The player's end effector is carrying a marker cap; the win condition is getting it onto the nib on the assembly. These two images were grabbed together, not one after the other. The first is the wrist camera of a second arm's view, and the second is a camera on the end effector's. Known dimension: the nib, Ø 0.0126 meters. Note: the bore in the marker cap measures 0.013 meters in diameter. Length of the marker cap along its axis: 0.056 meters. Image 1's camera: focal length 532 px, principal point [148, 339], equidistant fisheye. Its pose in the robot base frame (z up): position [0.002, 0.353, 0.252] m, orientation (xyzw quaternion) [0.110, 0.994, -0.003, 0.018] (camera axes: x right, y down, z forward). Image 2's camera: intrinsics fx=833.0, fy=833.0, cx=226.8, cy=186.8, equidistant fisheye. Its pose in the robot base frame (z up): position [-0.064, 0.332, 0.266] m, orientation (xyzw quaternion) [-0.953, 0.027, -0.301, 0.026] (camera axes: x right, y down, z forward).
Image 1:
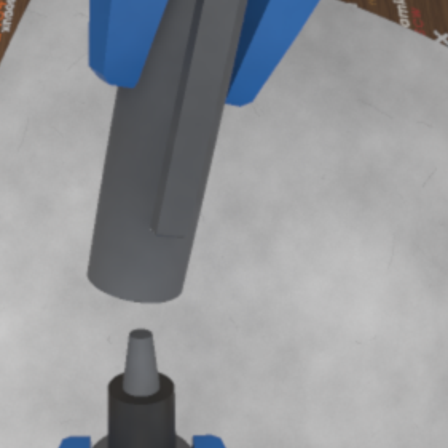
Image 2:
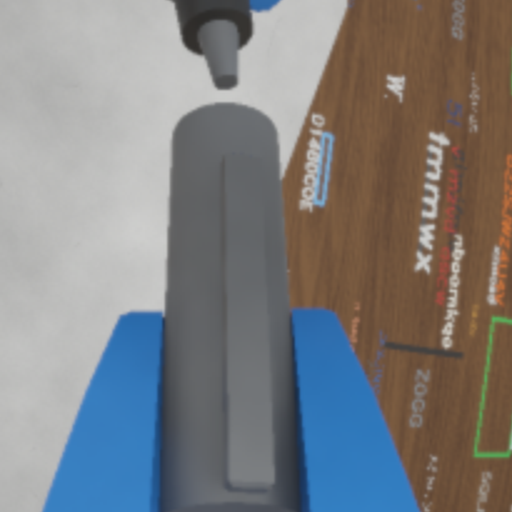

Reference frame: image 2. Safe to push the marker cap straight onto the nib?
Not yet. Swing the marker cap's rear end 6° right and 9° to the far side, pivoting on its leading end. Shift the marker cap 1.6 mm right and 3.6 mm to the near side. Then guide it straight on.
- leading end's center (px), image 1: [134, 282]
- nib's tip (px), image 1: [140, 333]
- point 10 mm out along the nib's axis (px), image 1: [140, 274]
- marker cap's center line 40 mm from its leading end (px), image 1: [184, 28]
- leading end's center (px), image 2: [225, 138]
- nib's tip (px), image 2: [226, 82]
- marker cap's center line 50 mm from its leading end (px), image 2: [229, 470]
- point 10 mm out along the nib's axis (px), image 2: [236, 137]
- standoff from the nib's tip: 7.4 mm
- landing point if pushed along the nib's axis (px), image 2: [218, 98]
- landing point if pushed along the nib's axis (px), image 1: [135, 323]
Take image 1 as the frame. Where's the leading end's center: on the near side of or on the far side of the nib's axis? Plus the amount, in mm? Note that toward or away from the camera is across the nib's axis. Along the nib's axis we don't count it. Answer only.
far side, 3.8 mm
